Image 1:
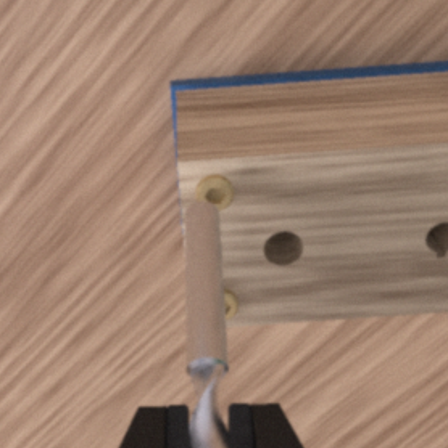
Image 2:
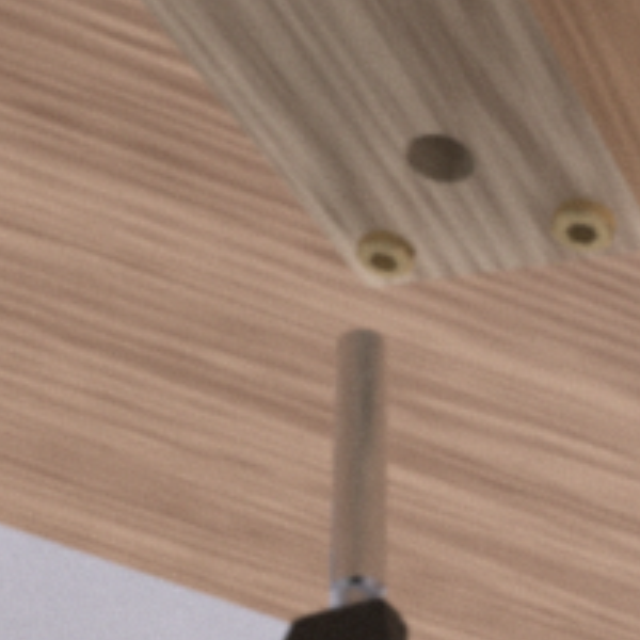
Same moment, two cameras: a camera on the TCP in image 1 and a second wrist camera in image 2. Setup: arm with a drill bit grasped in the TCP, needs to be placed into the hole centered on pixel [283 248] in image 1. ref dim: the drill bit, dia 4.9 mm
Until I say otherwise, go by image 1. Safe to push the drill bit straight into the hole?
Not yet. Tilt the drill bit's tail end 4 degrees right and 14 degrees towards the camera, pivoting on its leading end. Shift the drill bit 11.1 mm right and 14.8 mm away from the camera. Then push it straight in.
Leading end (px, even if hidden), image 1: (202, 211)
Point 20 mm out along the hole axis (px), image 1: (305, 323)
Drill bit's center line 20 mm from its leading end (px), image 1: (205, 322)
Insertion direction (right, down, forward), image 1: [-0.03, -0.45, 0.89]
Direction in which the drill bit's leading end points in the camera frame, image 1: [-0.01, -0.66, 0.75]
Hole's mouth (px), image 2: (440, 159)
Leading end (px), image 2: (361, 340)
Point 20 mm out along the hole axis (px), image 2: (389, 337)
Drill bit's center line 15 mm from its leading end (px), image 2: (359, 471)
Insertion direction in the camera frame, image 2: [0.23, -0.76, 0.60]
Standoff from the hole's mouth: 9.6 mm
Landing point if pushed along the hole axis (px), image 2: (384, 264)
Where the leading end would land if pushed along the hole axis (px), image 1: (199, 183)
